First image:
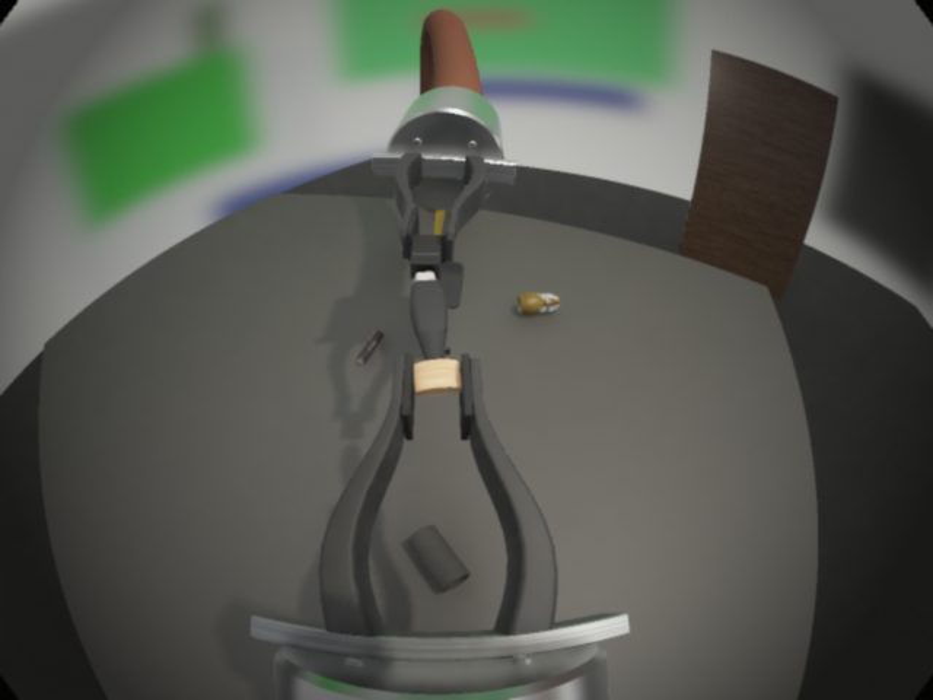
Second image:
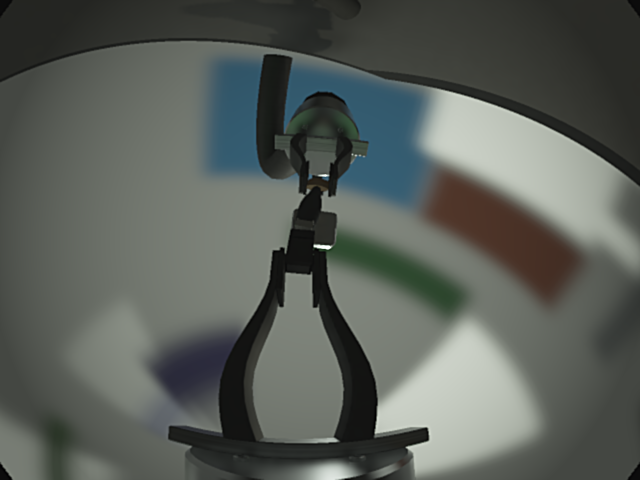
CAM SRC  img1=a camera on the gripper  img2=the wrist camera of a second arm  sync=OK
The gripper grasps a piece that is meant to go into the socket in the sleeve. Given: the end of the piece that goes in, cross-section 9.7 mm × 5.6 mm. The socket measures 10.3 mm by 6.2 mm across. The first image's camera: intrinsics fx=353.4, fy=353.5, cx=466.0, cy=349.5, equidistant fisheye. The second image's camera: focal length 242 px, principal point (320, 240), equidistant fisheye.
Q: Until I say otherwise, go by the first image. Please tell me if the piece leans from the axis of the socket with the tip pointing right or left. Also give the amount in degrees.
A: Left, 7°
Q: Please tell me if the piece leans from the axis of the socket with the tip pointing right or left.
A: Left
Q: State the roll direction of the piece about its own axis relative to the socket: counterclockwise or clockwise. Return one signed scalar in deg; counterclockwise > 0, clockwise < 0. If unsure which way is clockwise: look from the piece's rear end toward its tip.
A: -1
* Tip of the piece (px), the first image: (424, 277)
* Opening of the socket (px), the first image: (425, 271)
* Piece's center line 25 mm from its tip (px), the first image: (430, 320)
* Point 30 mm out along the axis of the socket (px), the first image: (421, 322)
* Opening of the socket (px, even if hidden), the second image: (302, 235)
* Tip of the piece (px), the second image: (303, 230)
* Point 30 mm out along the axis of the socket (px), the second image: (306, 203)
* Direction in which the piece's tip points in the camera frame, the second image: [-0.15, 0.67, -0.73]
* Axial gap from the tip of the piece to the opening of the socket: 4 mm
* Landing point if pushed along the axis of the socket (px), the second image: (302, 235)
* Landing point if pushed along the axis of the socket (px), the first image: (425, 271)
